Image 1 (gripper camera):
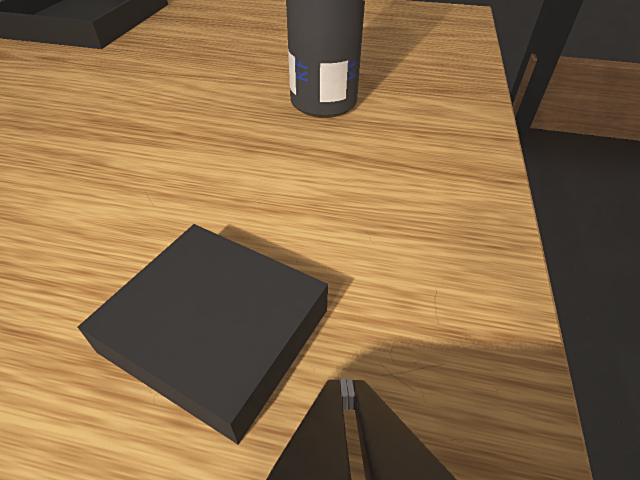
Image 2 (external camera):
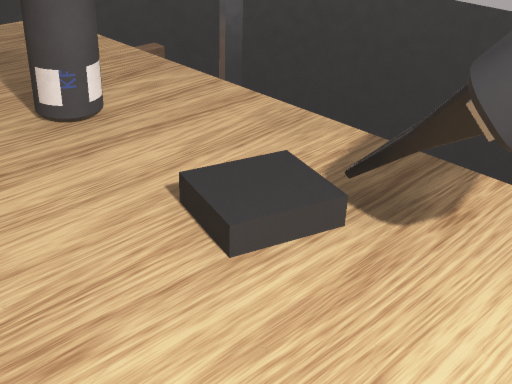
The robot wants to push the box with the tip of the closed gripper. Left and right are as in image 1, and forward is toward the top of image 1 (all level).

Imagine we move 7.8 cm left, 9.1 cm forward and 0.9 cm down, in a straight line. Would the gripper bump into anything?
Yes.

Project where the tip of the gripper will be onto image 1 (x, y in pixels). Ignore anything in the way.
(193, 230)

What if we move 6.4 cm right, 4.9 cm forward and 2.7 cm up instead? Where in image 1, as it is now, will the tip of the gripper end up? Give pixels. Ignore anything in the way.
(500, 241)

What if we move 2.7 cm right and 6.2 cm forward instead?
(396, 260)
